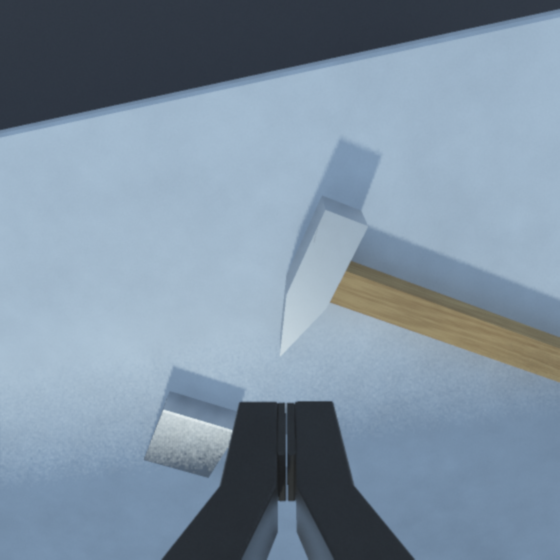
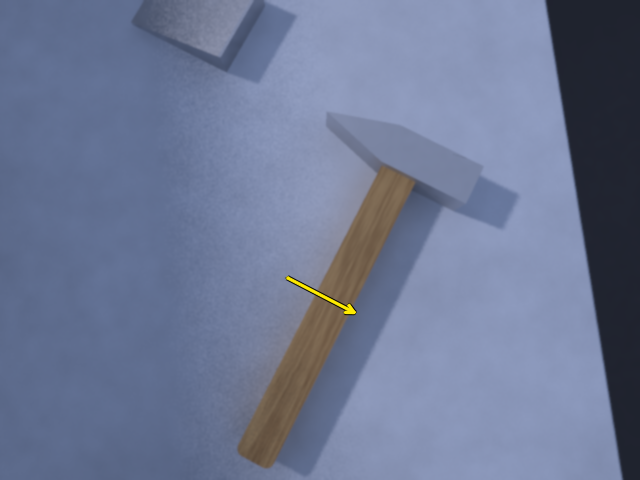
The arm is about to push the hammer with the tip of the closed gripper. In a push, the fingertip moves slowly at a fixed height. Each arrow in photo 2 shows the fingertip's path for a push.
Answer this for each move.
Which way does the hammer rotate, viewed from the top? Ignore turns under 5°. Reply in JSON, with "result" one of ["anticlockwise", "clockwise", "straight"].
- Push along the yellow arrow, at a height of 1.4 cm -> {"result": "anticlockwise"}
